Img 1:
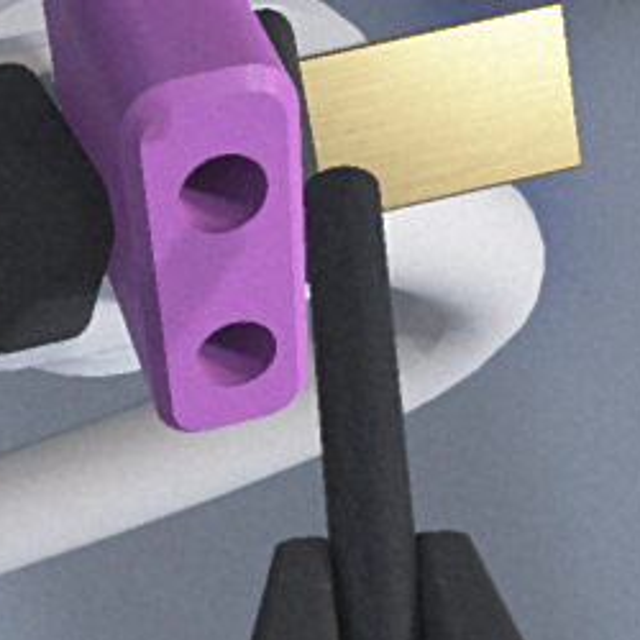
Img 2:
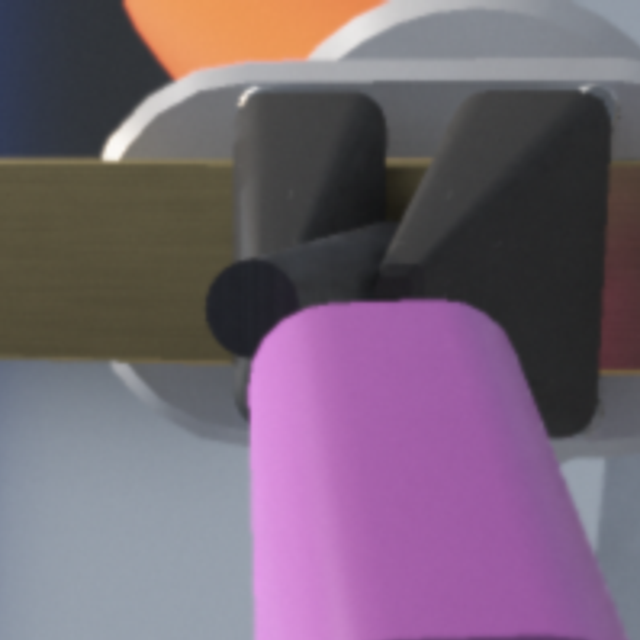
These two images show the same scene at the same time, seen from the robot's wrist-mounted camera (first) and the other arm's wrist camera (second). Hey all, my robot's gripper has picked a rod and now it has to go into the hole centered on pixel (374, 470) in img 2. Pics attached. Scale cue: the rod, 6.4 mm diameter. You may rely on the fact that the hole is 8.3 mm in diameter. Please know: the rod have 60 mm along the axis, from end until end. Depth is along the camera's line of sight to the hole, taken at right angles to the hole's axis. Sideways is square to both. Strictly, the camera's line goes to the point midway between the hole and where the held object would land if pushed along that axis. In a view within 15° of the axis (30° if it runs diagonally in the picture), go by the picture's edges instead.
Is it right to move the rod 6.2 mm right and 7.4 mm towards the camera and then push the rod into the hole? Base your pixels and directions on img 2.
Not yet. That move goes the wrong way. Tilt the rod's tail end 11.6° left and 16.1° towards the camera, pivoting on its leading end. Move the rod 6.2 mm right and 7.4 mm away from the camera. Then guide it straight in.
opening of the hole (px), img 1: (223, 194)
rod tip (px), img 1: (341, 192)
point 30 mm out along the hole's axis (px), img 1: (326, 420)
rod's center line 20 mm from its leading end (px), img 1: (359, 402)
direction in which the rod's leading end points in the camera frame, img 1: [-0.04, -0.91, 0.42]
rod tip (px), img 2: (252, 309)
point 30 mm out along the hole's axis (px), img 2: (342, 310)
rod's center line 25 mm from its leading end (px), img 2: (321, 282)
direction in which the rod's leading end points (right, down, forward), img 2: [-0.22, 0.30, -0.93]
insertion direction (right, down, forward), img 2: [0.03, 0.53, -0.85]
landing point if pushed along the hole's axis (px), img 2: (257, 373)
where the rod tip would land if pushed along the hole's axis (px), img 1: (298, 112)
